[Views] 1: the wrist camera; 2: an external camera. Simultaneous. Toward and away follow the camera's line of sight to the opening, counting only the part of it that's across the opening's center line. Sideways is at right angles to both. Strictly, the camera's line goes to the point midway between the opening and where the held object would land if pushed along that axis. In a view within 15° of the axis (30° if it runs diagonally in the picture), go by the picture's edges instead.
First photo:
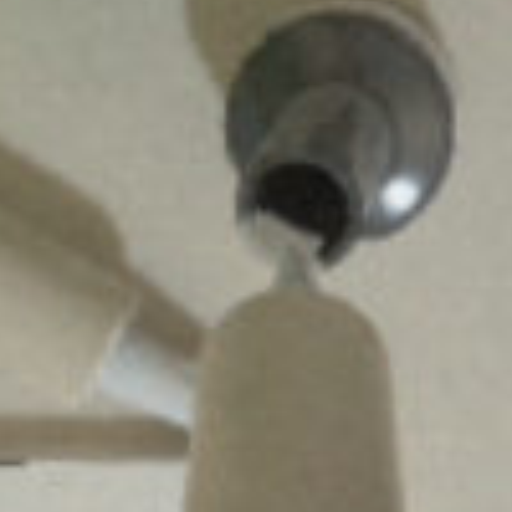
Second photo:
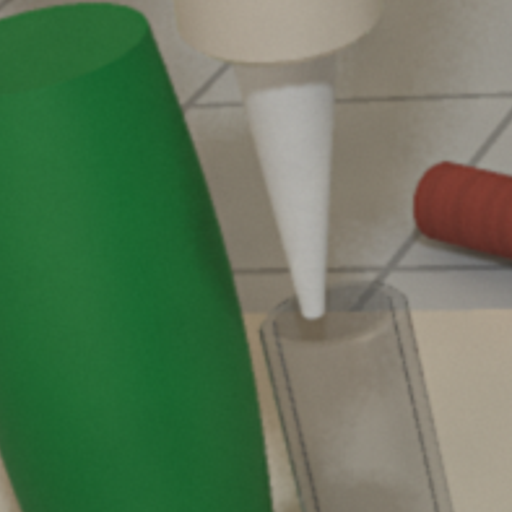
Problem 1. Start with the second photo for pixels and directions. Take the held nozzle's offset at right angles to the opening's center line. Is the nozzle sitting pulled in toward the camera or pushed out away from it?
Pulled in toward the camera, 3.8 mm.
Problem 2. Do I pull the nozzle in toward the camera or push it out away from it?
Push it out away from the camera, 3.8 mm.
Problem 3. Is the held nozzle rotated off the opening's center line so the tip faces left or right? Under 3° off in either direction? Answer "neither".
left
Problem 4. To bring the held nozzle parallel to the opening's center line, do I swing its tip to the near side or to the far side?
near side
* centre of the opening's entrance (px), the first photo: (298, 212)
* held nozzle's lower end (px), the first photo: (294, 254)
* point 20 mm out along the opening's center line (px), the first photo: (271, 266)
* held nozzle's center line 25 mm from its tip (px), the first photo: (294, 345)
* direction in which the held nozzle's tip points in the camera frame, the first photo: [0.00, -0.54, 0.84]
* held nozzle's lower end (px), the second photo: (313, 312)
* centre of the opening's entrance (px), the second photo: (332, 313)
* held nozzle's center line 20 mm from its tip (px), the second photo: (293, 134)
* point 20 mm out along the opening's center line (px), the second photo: (290, 131)
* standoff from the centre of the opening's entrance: 0.0024 m
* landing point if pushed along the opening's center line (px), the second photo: (318, 333)
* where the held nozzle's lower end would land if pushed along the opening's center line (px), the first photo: (297, 248)
